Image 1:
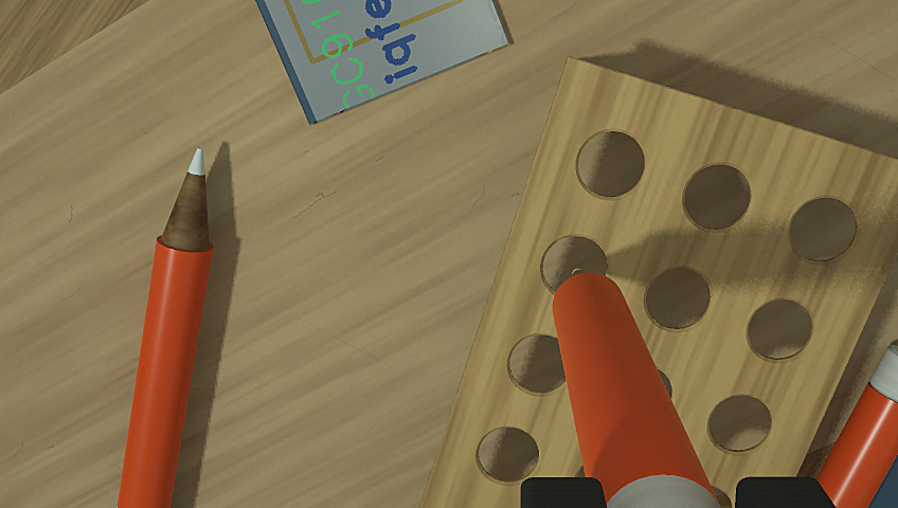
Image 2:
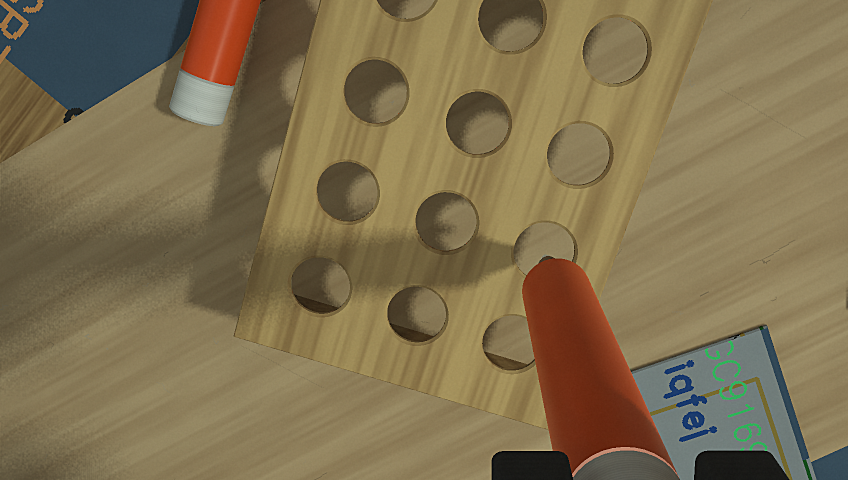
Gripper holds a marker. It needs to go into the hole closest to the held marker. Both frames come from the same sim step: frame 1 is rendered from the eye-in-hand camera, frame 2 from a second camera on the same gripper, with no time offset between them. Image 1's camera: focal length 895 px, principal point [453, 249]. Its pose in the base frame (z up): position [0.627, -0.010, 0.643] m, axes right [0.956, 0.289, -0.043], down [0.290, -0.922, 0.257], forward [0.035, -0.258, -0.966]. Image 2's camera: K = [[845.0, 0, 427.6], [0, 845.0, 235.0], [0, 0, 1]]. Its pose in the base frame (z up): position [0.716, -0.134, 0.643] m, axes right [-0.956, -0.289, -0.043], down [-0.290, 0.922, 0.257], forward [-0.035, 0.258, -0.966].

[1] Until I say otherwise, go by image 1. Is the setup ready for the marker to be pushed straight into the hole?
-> Yes. It's lined up and straight, so guide it straight in.
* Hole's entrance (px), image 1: [575, 268]
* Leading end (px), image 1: [576, 271]
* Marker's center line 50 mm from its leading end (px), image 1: [596, 331]
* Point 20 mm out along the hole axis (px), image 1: [582, 288]
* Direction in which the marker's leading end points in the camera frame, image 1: [0.04, -0.26, 0.97]
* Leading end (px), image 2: [545, 257]
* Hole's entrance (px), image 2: [544, 252]
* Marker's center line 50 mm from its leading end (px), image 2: [563, 314]
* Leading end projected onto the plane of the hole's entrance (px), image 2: [544, 253]
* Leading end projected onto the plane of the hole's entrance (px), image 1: [575, 267]
